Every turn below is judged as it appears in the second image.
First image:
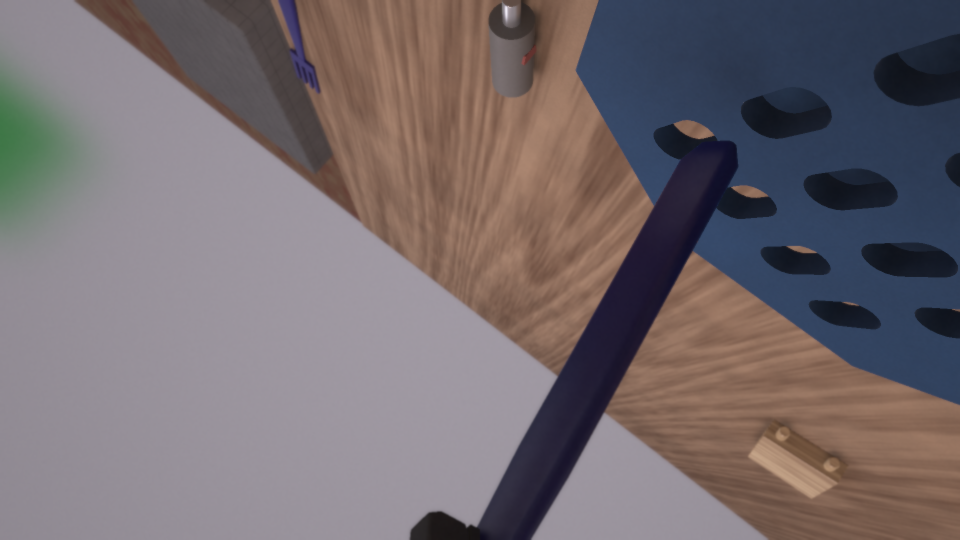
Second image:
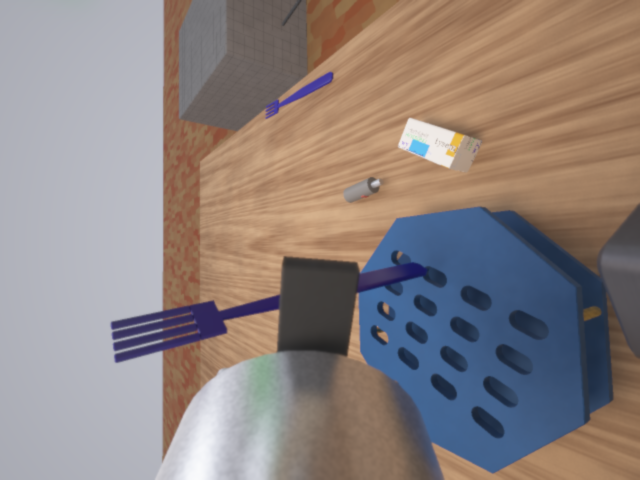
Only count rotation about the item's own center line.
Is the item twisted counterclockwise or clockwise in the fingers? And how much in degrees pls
11° clockwise
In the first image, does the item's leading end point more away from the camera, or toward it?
away
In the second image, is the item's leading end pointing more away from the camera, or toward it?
away
